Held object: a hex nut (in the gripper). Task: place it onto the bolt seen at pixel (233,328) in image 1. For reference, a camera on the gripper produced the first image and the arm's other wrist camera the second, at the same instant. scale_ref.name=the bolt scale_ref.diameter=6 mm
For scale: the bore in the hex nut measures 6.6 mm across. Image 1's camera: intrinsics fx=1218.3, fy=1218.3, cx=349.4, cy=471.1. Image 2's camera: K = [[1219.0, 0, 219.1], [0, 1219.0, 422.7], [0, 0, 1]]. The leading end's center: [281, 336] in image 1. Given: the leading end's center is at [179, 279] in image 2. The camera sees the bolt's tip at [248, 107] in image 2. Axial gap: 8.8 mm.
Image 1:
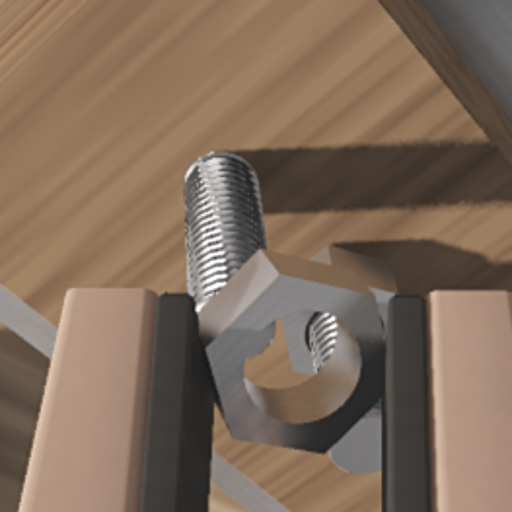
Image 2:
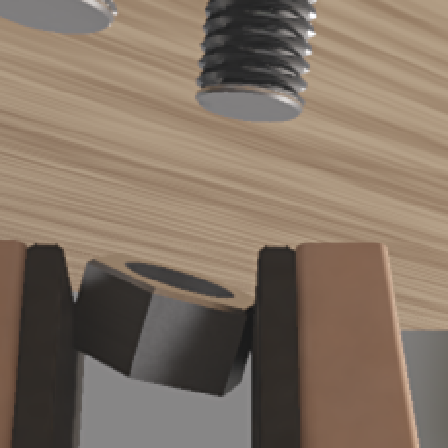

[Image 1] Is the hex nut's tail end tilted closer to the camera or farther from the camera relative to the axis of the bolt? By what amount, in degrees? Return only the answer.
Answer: 14.7° closer

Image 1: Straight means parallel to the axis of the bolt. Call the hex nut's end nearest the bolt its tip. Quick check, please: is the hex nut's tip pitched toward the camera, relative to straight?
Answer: No
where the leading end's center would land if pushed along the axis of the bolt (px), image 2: [199, 127]

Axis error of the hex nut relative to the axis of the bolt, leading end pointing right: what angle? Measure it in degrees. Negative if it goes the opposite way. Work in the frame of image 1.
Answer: -10.1
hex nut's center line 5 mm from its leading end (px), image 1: [302, 367]
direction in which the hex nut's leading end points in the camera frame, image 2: [0.29, -0.92, -0.25]
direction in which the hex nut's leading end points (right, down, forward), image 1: [-0.28, -0.44, 0.86]
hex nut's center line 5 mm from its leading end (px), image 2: [155, 361]
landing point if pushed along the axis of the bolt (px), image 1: [270, 254]
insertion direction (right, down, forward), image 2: [0.13, -0.99, 0.01]
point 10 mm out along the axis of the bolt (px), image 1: [241, 425]

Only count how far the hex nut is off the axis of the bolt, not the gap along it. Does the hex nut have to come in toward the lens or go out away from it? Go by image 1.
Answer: out

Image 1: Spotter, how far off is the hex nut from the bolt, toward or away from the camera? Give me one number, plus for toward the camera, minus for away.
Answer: +5.5 mm

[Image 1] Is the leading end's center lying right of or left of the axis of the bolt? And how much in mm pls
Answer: 2.9 mm right

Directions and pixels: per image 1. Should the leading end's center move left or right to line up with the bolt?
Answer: left
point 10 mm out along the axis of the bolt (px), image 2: [224, 294]

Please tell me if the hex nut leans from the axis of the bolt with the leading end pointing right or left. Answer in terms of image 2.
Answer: right
